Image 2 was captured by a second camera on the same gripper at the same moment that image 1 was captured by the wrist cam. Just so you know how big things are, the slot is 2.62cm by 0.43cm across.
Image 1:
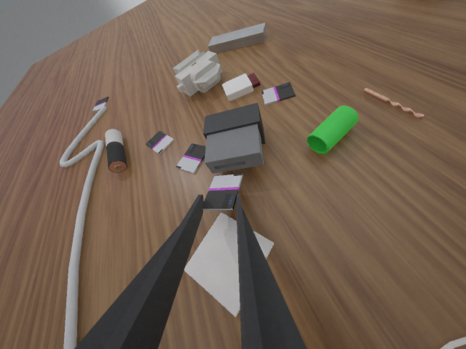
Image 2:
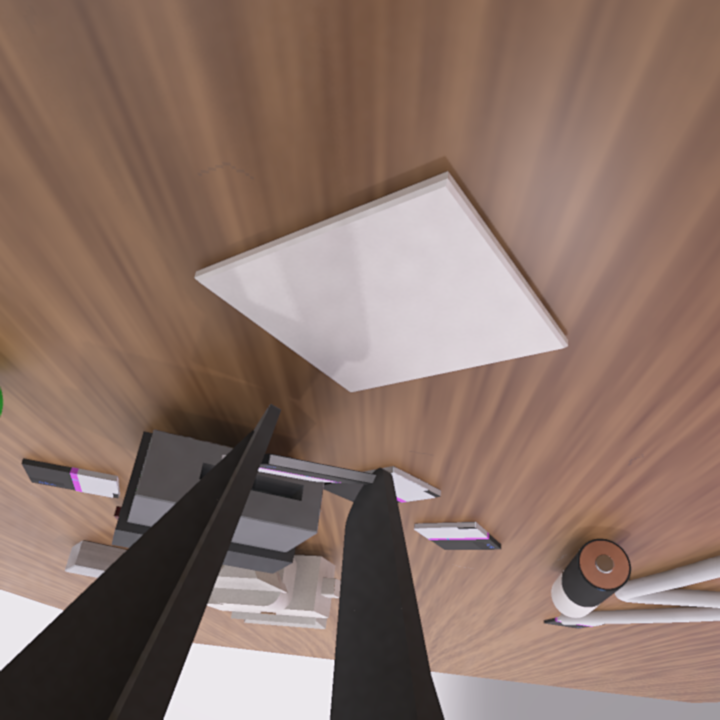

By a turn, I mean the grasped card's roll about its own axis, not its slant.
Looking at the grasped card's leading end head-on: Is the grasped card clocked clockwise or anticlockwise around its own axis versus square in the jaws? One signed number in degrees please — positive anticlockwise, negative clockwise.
-19.9
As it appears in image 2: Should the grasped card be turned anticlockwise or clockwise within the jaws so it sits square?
Clockwise
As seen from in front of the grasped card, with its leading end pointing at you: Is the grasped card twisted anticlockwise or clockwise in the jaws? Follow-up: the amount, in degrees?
Clockwise, 19.9°
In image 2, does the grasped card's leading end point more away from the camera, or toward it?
Away
